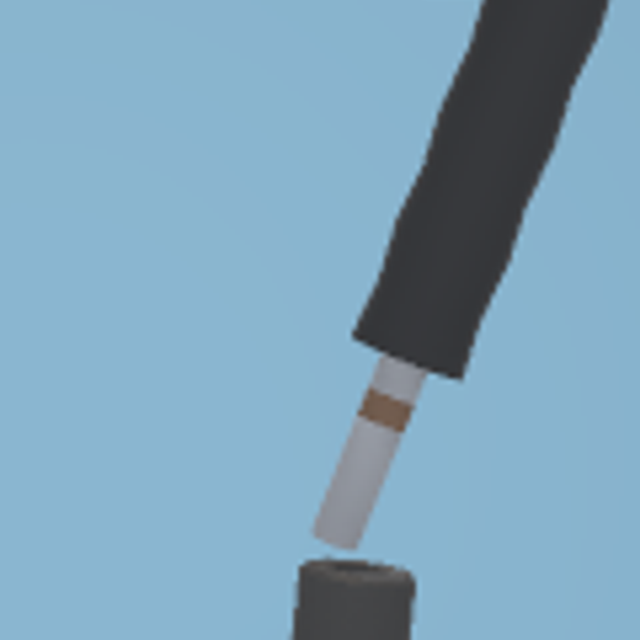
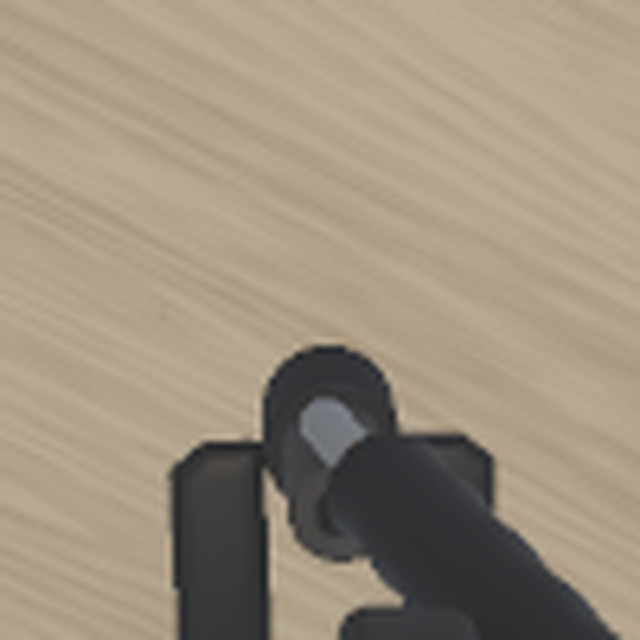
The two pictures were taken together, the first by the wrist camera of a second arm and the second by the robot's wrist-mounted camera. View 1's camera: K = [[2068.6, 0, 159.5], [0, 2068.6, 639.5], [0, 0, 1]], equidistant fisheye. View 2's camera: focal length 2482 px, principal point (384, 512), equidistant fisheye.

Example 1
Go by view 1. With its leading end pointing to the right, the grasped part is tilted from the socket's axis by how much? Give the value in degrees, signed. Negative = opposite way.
-16
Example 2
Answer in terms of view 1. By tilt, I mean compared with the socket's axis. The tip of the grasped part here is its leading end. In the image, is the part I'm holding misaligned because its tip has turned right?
No
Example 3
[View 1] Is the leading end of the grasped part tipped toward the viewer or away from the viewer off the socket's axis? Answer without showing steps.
Away
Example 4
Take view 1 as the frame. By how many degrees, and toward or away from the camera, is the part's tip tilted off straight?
2 degrees, away from the camera.
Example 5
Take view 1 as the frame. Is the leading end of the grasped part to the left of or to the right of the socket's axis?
Left
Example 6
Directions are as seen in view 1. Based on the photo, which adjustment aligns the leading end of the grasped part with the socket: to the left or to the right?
Right
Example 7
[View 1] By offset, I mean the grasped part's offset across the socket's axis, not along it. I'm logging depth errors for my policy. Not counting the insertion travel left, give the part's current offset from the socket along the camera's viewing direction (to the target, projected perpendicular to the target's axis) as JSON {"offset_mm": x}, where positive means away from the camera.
{"offset_mm": 7.2}
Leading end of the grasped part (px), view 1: (333, 541)
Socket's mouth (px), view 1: (358, 568)
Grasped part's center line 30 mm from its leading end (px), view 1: (490, 144)
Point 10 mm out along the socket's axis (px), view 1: (373, 421)
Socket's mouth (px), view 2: (342, 513)
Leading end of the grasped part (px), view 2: (322, 420)
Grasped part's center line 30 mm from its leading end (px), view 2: (470, 580)
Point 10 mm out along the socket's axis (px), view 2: (348, 559)
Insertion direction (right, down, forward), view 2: [-0.06, -0.32, 0.94]
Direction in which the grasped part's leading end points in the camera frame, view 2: [-0.33, -0.36, 0.87]
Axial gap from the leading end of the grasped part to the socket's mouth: 0.6 mm
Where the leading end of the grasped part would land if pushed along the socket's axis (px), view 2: (322, 418)
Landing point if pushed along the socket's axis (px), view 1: (332, 549)
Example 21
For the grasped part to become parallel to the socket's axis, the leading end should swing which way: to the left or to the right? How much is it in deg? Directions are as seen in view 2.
Right, 15°
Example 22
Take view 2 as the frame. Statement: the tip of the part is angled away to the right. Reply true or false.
false
